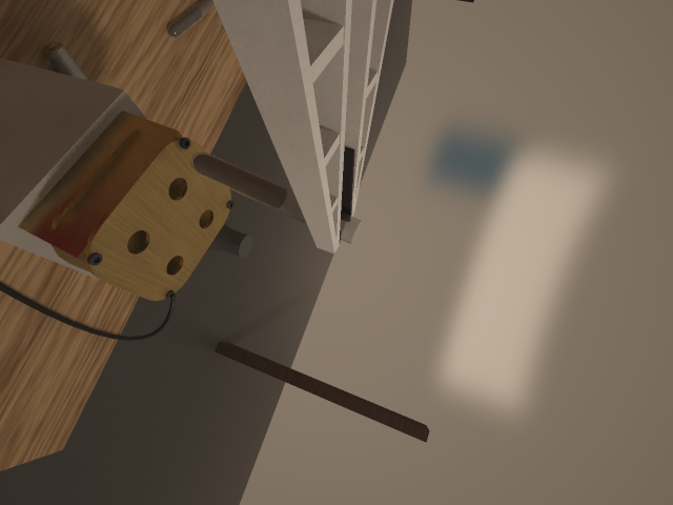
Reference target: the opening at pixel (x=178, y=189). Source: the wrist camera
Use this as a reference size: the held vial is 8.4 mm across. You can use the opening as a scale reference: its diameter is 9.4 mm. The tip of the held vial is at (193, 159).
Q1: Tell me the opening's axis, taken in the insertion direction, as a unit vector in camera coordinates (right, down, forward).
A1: [-0.90, -0.37, 0.23]

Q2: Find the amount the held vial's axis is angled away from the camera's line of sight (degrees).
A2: 53 degrees

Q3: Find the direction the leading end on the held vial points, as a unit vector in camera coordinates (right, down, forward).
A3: [-0.89, -0.41, 0.17]

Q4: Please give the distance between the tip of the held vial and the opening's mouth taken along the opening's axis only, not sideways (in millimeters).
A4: 8 mm

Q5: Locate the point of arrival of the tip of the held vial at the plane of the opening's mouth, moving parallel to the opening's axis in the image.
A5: (175, 152)

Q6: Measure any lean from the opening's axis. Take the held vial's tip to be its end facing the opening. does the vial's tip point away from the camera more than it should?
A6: no

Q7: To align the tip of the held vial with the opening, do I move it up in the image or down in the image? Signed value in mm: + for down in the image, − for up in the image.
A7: 12

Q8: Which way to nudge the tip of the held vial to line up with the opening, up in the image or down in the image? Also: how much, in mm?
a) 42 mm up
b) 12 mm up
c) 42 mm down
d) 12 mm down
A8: d

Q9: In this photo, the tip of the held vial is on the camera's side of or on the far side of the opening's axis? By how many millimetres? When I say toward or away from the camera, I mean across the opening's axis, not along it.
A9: camera's side, 7 mm

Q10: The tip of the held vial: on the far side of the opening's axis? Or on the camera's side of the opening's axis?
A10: camera's side

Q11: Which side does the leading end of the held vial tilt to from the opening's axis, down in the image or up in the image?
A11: up

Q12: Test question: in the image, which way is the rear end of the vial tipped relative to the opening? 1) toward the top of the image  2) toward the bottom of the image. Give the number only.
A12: 2
